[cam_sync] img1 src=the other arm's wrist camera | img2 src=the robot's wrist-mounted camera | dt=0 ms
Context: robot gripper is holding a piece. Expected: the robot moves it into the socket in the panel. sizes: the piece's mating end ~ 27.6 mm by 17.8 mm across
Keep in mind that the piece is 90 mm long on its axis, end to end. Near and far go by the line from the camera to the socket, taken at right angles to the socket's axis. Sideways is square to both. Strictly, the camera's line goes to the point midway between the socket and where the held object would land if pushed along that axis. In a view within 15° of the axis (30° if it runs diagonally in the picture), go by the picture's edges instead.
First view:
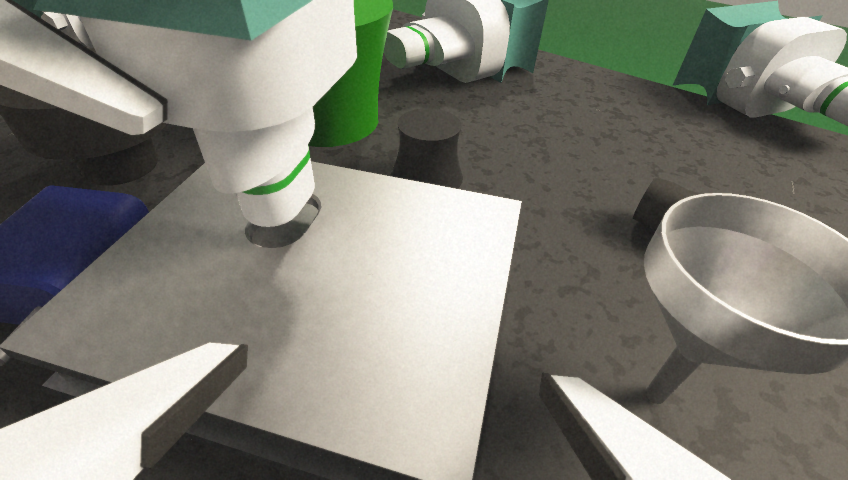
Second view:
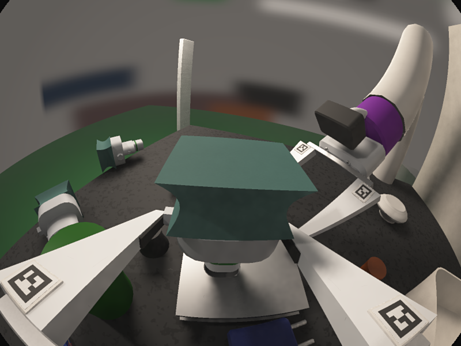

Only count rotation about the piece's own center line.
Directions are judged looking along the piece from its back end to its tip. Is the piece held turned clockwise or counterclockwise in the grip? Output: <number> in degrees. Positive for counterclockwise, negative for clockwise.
4

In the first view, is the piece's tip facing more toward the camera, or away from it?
away
